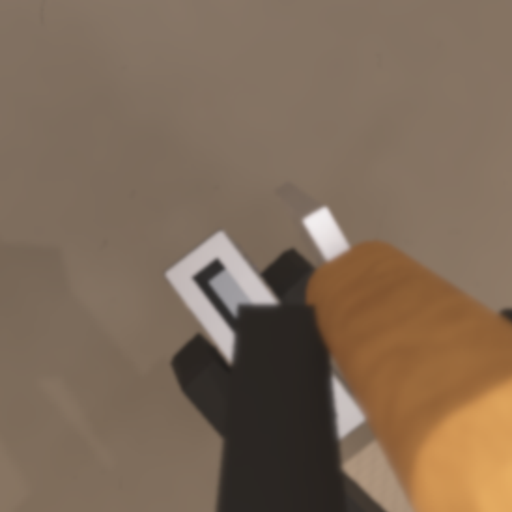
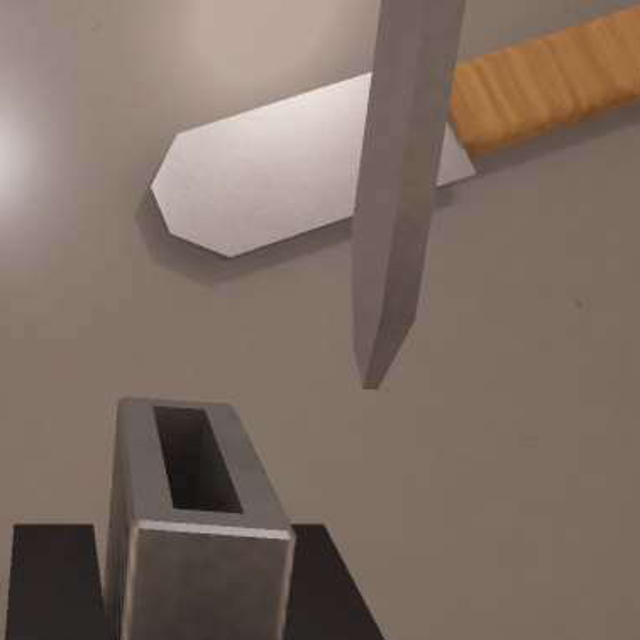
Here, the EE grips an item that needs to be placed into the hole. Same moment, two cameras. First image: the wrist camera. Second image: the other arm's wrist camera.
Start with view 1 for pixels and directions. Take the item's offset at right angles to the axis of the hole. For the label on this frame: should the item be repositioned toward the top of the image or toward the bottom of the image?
Bottom

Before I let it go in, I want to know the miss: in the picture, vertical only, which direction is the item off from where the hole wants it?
Up

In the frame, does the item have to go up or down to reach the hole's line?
It has to go down in the frame.

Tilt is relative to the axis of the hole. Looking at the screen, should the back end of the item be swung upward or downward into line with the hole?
upward

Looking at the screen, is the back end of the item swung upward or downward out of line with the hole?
downward

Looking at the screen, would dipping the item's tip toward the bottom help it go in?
Yes

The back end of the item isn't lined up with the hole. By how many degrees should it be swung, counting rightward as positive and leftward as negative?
-4°

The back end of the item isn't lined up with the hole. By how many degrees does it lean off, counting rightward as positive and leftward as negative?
+4°

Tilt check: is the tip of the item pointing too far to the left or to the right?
left

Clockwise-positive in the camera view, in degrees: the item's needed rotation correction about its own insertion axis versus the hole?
-7°

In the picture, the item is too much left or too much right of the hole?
Too much right

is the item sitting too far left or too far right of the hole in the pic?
too far right

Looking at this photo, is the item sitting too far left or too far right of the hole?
It's sitting too far right.

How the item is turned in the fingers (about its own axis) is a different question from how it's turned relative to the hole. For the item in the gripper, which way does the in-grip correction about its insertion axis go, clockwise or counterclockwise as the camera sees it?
clockwise

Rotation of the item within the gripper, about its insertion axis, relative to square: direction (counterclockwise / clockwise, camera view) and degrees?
counterclockwise, 32°
